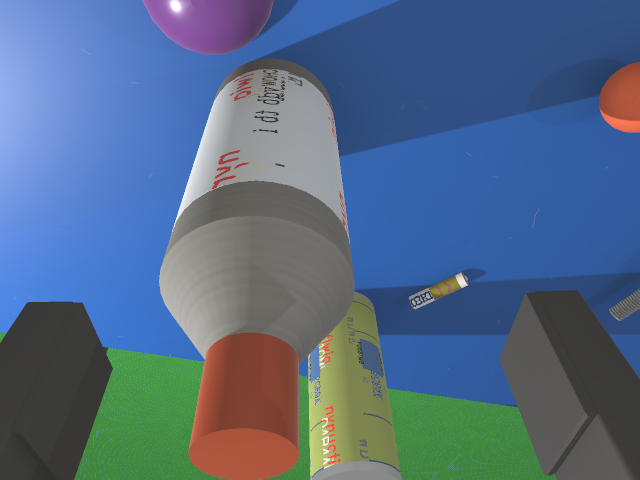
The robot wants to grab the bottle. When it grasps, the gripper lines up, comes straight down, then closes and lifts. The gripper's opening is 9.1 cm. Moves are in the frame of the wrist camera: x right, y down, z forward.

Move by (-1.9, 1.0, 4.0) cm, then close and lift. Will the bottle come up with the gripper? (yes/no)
yes
